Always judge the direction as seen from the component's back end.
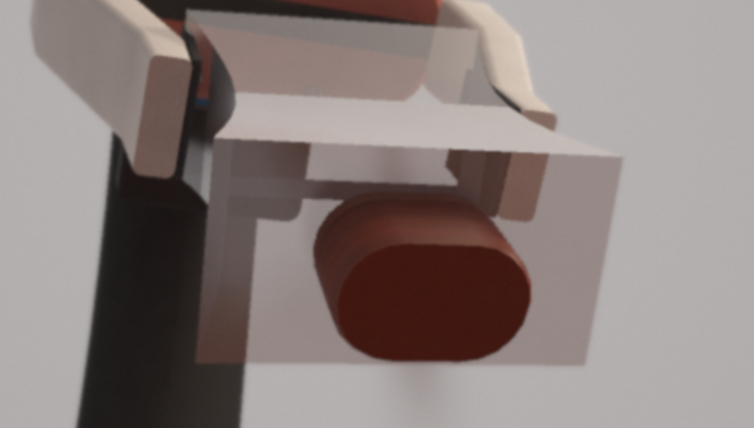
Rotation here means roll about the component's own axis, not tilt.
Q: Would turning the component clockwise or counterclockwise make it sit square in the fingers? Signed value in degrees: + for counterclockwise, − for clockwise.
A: 5
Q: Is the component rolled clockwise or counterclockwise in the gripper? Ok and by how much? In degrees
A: 5° clockwise
